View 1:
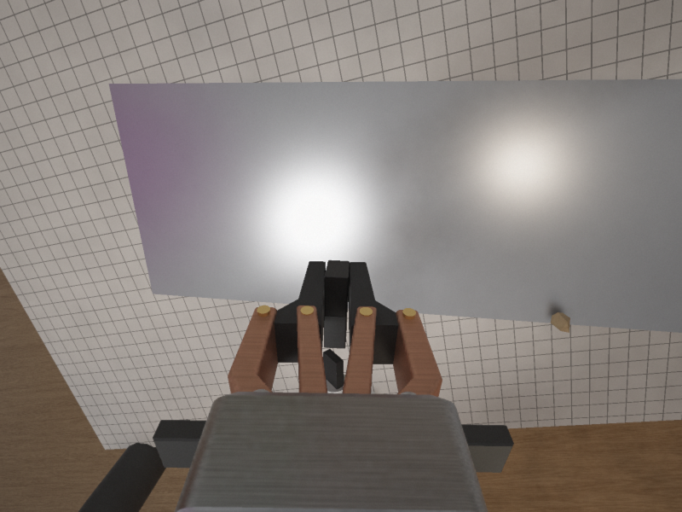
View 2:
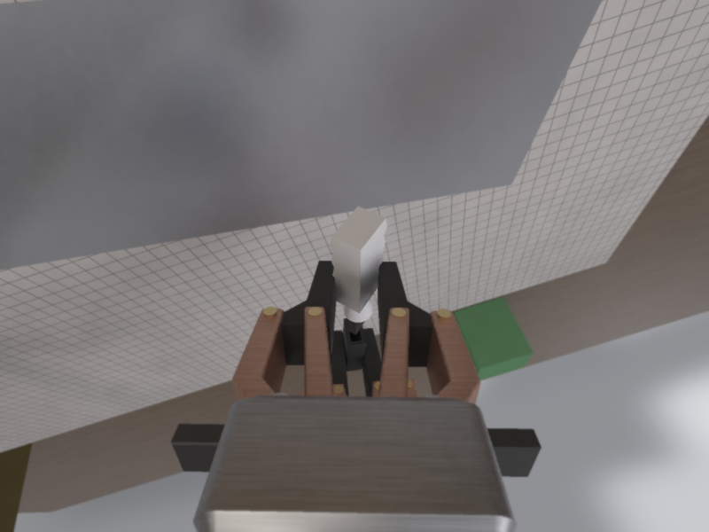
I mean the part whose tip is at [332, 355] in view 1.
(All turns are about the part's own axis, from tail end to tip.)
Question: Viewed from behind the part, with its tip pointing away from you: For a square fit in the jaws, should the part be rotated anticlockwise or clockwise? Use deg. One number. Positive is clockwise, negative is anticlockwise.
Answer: -31

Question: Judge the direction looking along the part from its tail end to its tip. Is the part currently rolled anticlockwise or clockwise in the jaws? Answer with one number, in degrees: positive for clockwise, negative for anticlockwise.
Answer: 31

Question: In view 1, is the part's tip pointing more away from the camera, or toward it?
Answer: toward
